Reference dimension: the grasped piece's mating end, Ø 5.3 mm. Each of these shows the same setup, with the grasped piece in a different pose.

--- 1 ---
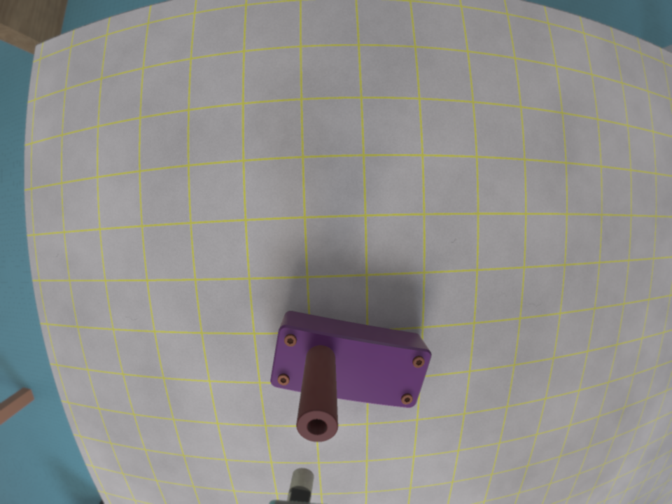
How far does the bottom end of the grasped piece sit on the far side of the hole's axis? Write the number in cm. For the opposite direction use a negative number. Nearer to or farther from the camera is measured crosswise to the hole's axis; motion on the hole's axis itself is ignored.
0.4
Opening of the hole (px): [317, 427]
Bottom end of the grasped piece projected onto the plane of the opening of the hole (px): [306, 435]
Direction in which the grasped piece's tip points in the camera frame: [0.04, -0.14, 0.99]

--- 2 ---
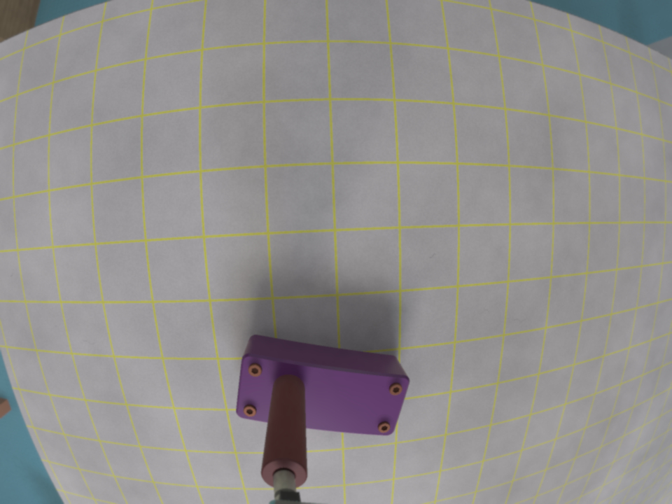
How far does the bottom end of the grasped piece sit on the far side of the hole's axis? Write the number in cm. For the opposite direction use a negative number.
-0.2
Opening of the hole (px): [284, 475]
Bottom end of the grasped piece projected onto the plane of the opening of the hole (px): [284, 471]
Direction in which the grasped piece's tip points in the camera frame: [-0.18, -0.13, 0.97]

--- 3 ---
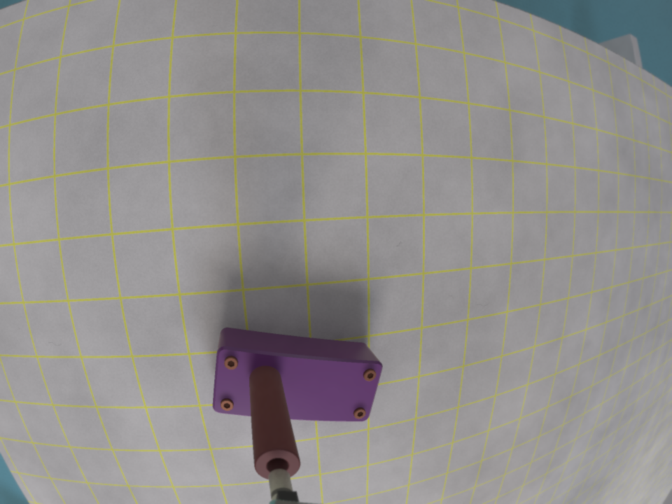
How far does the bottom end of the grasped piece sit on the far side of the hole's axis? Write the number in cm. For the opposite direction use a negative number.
0.0
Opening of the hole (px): [277, 466]
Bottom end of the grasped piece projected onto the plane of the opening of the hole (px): [277, 465]
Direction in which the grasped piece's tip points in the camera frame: [-0.24, -0.16, 0.96]

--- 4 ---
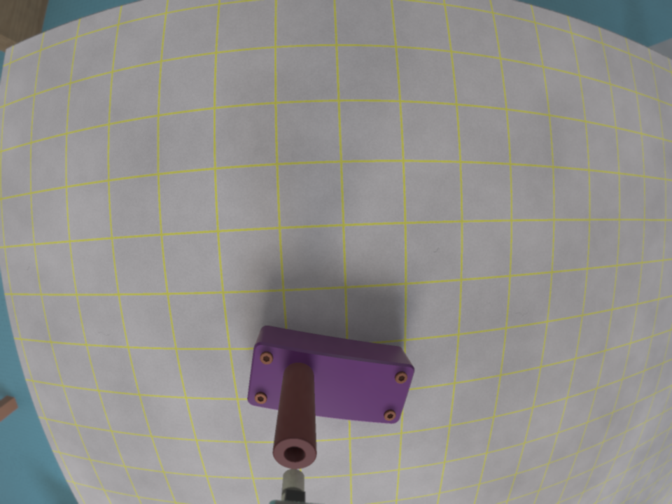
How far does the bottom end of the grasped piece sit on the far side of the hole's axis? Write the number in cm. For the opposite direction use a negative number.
0.0
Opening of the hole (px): [294, 454]
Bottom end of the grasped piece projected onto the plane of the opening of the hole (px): [294, 454]
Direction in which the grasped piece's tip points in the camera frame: [-0.07, -0.13, 0.99]

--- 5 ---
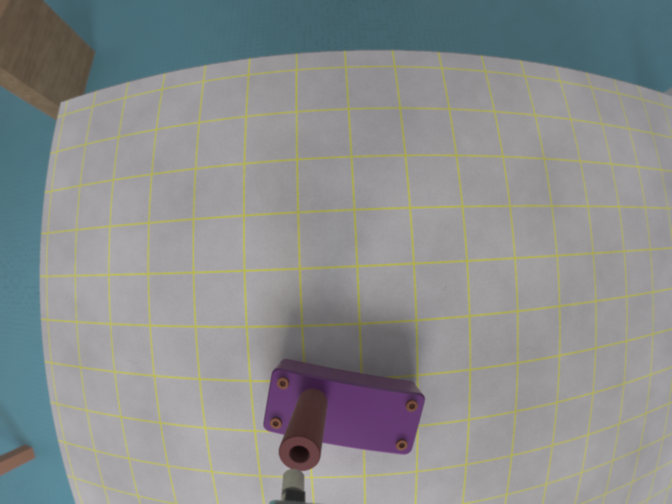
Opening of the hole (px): [299, 454]
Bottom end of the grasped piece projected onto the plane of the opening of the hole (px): [299, 454]
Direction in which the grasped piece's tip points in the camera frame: [-0.07, -0.13, 0.99]

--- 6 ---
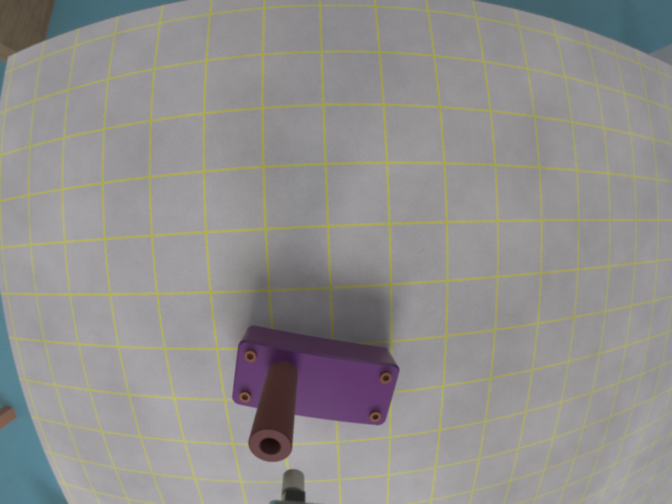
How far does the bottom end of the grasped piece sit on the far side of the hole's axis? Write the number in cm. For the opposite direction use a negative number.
0.2
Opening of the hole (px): [270, 446]
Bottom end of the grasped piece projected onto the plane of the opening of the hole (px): [294, 454]
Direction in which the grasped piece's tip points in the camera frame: [-0.07, -0.13, 0.99]

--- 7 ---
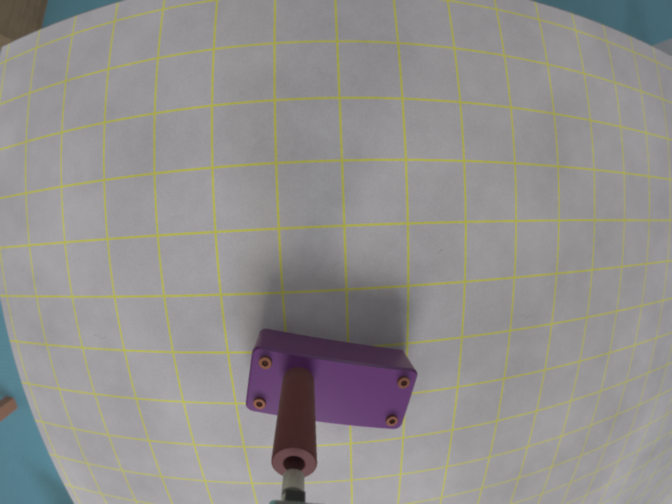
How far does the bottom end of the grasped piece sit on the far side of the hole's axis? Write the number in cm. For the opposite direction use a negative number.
0.0
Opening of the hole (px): [294, 463]
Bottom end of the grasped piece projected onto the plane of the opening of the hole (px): [294, 463]
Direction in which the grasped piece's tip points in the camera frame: [-0.07, -0.13, 0.99]

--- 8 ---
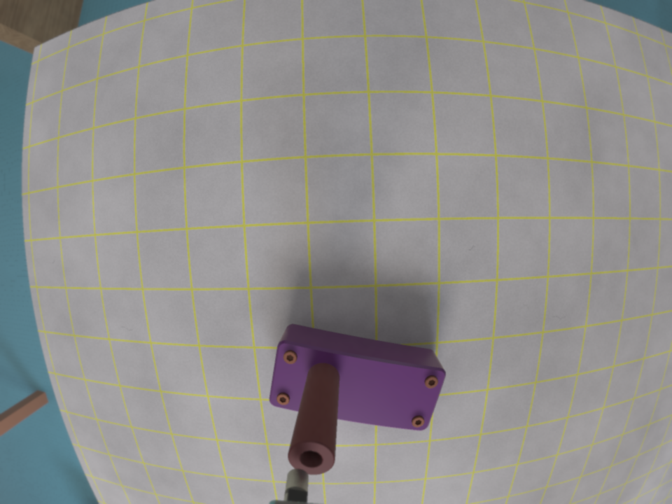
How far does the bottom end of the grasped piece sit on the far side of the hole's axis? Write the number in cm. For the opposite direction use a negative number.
0.4
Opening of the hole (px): [311, 459]
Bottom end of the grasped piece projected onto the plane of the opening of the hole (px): [299, 467]
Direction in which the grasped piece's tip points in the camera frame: [-0.02, -0.13, 0.99]
